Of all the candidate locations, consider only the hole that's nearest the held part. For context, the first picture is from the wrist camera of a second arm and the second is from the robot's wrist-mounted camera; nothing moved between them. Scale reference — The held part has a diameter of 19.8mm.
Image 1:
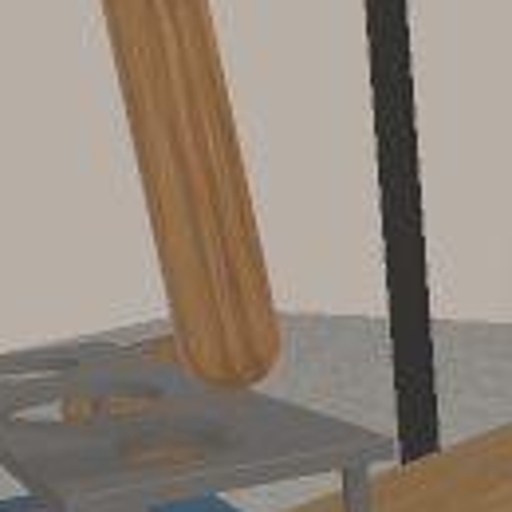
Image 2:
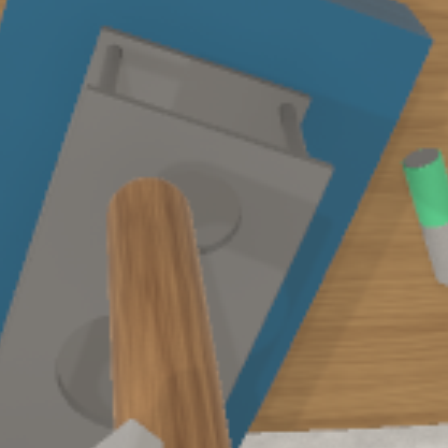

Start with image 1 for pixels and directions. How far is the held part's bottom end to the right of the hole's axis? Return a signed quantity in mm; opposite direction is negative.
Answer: 14.6
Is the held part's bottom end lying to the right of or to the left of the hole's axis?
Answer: Right
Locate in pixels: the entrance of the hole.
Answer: [168, 443]
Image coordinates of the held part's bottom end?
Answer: [239, 389]
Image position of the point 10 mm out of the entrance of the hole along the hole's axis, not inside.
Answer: [163, 393]
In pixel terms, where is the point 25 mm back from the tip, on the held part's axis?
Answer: [211, 263]
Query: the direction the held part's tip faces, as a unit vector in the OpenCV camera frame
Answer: [0.22, 0.97, 0.05]
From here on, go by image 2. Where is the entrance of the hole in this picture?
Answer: [194, 213]
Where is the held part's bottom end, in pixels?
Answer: [146, 197]
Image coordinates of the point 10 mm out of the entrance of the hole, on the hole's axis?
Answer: [194, 232]
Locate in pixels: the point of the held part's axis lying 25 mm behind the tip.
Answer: [152, 257]
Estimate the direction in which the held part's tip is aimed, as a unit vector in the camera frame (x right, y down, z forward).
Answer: [-0.08, -0.48, 0.87]
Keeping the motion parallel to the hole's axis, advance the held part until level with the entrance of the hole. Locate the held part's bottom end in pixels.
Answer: [148, 180]
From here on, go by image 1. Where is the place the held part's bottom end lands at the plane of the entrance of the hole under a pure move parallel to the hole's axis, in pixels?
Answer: [243, 437]
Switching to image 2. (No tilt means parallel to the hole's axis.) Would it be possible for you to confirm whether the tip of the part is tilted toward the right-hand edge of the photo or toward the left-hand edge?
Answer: It is tilted toward the left-hand edge.
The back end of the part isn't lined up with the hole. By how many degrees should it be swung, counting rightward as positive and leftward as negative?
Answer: -5°
